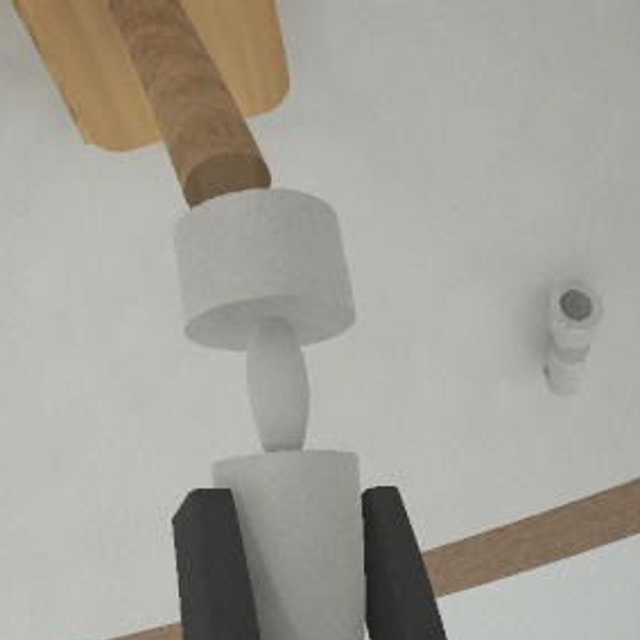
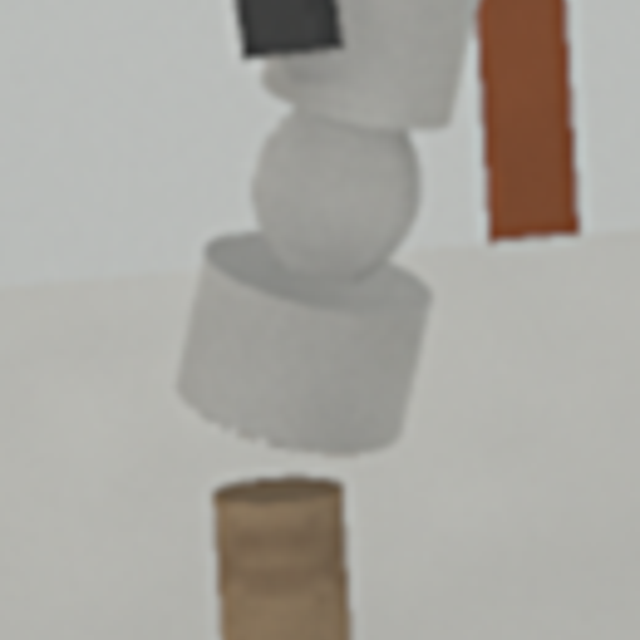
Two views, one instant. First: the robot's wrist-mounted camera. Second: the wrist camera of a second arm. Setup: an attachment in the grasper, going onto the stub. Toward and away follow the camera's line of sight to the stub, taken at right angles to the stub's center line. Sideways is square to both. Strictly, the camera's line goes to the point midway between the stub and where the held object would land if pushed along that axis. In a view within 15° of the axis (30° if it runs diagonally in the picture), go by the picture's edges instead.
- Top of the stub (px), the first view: (227, 186)
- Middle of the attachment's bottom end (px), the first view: (255, 228)
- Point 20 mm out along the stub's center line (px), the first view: (267, 292)
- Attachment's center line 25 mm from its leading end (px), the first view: (279, 402)
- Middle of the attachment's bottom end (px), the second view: (289, 408)
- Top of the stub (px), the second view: (278, 489)
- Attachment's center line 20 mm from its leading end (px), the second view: (329, 221)
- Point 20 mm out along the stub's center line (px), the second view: (266, 291)
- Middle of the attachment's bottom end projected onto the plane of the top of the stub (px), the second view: (293, 485)
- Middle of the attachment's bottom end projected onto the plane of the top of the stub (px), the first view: (240, 190)
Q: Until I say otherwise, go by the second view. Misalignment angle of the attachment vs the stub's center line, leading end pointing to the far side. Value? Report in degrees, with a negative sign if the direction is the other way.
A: 11
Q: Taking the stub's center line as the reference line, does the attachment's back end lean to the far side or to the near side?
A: Near side
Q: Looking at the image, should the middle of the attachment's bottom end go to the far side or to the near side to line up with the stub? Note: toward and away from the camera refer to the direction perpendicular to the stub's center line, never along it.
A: Near side
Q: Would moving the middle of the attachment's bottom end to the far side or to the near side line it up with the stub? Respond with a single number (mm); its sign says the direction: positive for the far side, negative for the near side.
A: -1.5
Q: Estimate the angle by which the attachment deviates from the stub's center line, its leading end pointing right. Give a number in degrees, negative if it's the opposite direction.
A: -15
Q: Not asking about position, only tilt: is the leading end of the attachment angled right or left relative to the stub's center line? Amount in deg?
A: 15° left
